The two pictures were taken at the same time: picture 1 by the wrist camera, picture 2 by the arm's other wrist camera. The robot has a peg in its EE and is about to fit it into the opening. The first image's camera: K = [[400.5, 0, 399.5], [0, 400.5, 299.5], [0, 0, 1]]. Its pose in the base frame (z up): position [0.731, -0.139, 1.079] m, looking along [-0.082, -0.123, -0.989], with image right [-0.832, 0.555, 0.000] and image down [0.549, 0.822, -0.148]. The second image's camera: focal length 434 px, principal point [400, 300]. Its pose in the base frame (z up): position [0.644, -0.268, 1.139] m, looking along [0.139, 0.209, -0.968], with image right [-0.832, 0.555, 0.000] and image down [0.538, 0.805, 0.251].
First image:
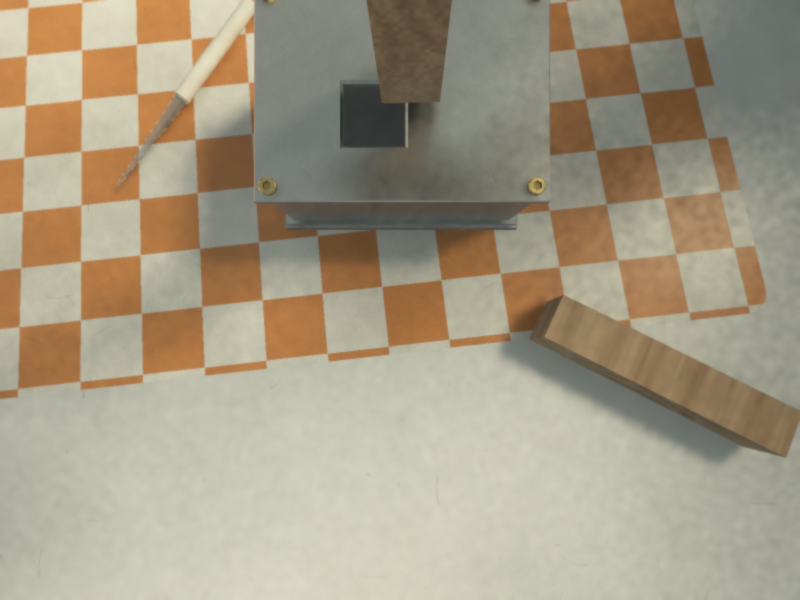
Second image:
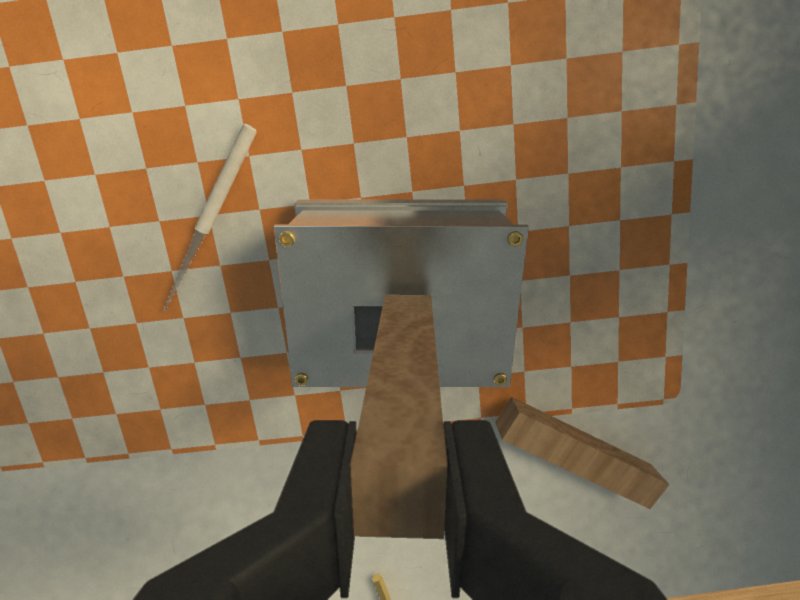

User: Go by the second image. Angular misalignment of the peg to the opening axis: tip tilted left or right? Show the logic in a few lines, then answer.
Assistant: Tip at [407, 316]
50 mm back along its center line: [405, 371]
If it were straight, that would be at [410, 377]
The difference has a component of 5.4 px left
At about 2.9 px/mm, that's 5.4 / 2.9 = 1.9 mm
Its rear end leans asin(1.9 / 50) = 2° that way, so its tip points right
So: Right
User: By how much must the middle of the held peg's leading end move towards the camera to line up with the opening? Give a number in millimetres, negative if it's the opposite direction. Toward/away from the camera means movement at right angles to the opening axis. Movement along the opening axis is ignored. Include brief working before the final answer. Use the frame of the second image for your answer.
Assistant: The second image: tip at [407, 316], opening at [379, 330]
The first image: tip at [410, 74], opening at [373, 114]
Let g be the gap along the axis, d the offset away from the second image's camera, and s the offset to the right in the second image
s ≈ 13.1 mm
In the second image it looks -7.5 mm out along the axis: 0.46 g + 0.89 d - 0.06 s = -7.5
In the first image it looks 10.9 mm out along the axis: 0.42 g - 0.89 d - 0.16 s = 10.9
Solving: g = 7.1 mm, d = -11.2 mm
So: -11.2
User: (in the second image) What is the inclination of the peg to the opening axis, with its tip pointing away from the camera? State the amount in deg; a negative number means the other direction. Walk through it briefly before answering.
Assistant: If it were straight, the peg would be seen about 25° from end-on
It's seen about 22° from end-on
Its rear end leans 25 - 22 = 3° towards the camera, so its tip points away from the camera
So: 3
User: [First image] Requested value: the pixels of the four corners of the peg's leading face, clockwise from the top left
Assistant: [382, 47], [439, 45], [439, 102], [381, 103]
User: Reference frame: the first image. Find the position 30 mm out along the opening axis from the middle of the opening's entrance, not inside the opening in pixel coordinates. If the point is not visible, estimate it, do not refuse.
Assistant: [367, 67]
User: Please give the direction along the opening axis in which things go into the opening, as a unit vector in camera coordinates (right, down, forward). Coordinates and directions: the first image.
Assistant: [0.00, 0.00, 1.00]
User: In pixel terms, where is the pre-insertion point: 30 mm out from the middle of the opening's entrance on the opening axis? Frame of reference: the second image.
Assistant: [376, 363]
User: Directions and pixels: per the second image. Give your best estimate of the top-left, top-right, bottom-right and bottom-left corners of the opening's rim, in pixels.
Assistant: [353, 307], [403, 307], [403, 351], [355, 351]
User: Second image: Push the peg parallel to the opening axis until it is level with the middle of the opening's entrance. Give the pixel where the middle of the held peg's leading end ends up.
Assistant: [407, 309]
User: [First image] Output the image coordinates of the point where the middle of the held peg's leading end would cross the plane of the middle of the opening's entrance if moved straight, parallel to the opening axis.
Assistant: [410, 85]
